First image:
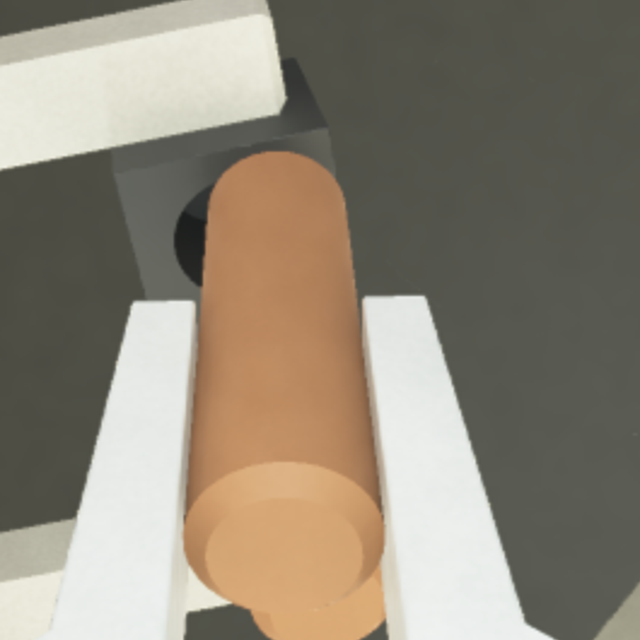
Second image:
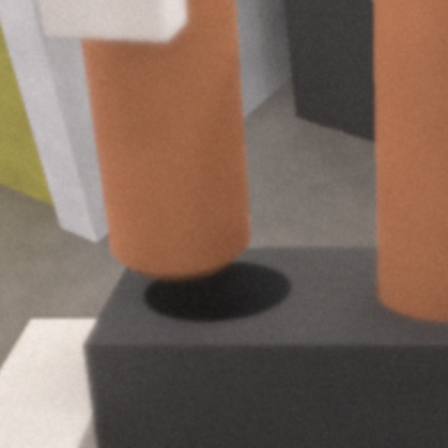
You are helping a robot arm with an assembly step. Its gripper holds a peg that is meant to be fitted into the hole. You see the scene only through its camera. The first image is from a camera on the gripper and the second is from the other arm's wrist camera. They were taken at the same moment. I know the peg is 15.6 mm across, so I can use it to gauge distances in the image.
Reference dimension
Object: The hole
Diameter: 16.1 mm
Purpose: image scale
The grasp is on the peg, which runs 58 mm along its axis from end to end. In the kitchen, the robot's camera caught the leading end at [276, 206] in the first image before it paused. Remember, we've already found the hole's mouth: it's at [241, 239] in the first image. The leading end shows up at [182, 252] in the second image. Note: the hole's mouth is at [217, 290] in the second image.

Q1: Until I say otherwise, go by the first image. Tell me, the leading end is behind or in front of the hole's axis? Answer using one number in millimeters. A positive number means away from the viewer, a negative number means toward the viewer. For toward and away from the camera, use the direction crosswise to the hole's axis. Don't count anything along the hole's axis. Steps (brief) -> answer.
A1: The first image: leading end at [276, 206], hole at [241, 239]
The second image: leading end at [182, 252], hole at [217, 290]
Let g be the gap along the axis, d the offset away from the first image's camera, and s the offset to the right in the first image
s ≈ 5.0 mm
In the first image it looks -2.7 mm out along the axis: 0.46 g + 0.89 d - 0.03 s = -2.7
In the second image it looks 4.5 mm out along the axis: 0.91 g - 0.04 d + 0.4 s = 4.5
Solving: g = 2.6 mm, d = -4.2 mm
Answer: -4.2
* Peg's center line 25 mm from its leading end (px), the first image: [279, 324]
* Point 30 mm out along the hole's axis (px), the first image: [277, 375]
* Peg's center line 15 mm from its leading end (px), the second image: [169, 129]
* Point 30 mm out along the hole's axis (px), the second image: [195, 11]
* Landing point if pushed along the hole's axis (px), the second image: [184, 273]
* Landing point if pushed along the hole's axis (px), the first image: [273, 197]
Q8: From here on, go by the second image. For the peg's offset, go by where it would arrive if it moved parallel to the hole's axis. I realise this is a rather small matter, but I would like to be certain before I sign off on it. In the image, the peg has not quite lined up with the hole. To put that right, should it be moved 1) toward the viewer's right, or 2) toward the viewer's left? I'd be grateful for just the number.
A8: 1
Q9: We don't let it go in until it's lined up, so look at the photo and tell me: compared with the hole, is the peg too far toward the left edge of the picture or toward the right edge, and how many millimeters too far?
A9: Toward the left edge, 3.5 mm
